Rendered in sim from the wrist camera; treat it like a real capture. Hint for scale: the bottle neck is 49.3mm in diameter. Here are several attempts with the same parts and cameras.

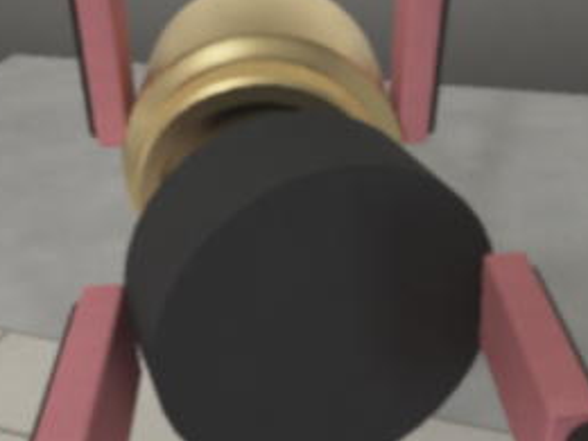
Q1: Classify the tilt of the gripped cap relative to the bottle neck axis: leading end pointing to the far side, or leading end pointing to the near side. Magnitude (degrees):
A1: 0 deg
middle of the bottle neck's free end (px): (264, 201)
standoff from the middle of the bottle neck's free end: 23.6 mm

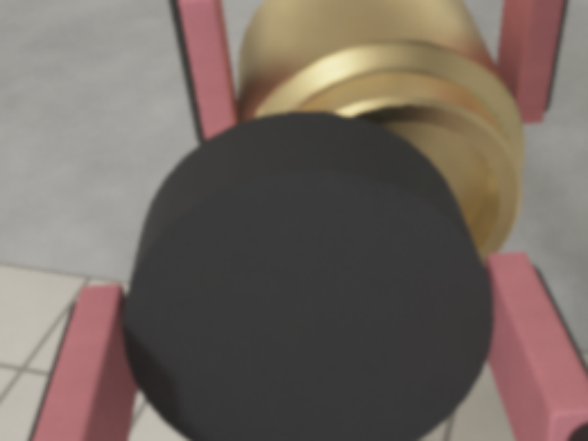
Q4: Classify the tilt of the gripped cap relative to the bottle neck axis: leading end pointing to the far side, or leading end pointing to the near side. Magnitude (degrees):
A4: 9 deg to the far side
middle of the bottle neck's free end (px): (393, 214)
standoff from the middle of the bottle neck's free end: 16.8 mm

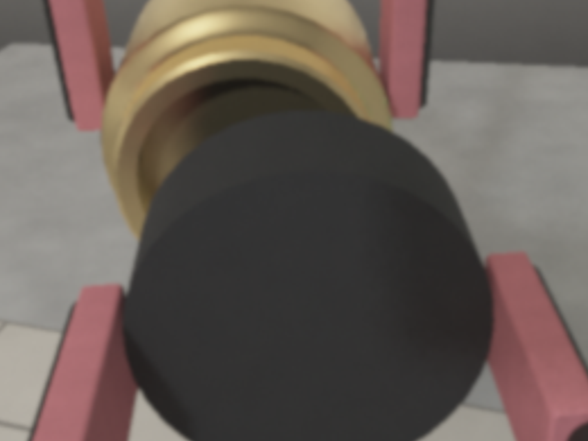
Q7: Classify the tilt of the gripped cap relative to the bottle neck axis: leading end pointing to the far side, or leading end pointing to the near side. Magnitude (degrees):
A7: 0 deg
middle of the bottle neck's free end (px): (247, 183)
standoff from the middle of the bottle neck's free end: 18.5 mm

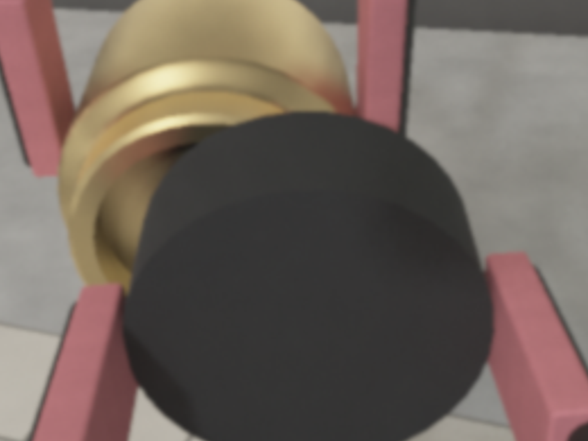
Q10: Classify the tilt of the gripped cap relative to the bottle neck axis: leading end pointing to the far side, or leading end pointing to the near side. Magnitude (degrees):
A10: 3 deg to the near side
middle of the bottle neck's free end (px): (212, 245)
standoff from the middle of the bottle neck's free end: 5.3 mm

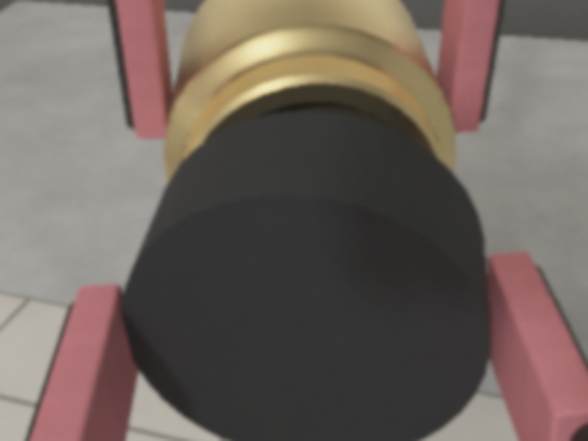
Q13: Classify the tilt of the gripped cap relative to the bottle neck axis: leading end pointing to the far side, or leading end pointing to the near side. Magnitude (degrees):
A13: 4 deg to the near side
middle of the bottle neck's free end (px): (315, 202)
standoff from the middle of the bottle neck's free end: 16.6 mm

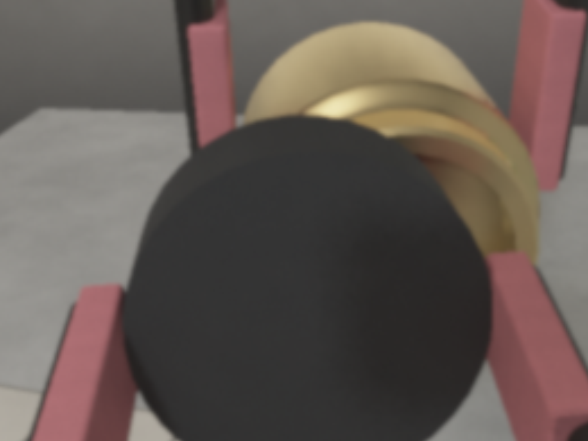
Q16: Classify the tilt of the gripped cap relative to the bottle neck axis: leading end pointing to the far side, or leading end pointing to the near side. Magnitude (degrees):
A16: 5 deg to the far side
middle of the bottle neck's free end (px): (402, 262)
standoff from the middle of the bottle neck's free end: 2.5 mm

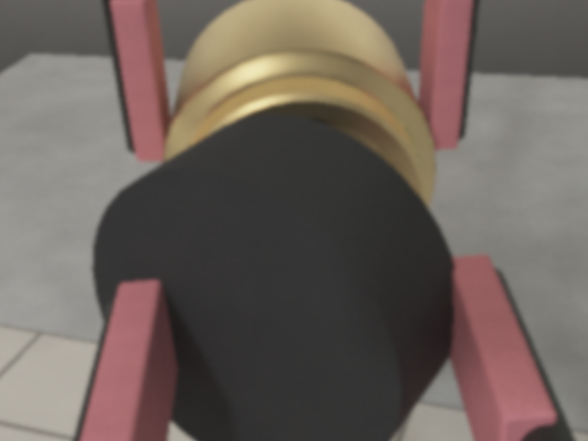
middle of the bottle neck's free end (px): (303, 214)
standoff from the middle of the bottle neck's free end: 27.1 mm

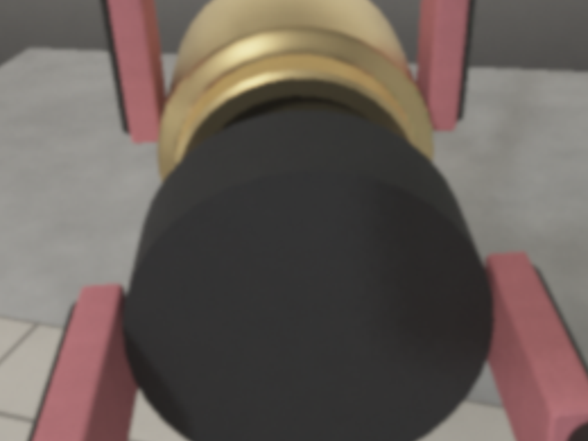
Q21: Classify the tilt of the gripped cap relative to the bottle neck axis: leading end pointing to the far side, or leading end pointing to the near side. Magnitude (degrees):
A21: 0 deg
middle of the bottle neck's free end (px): (299, 193)
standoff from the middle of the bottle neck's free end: 25.4 mm
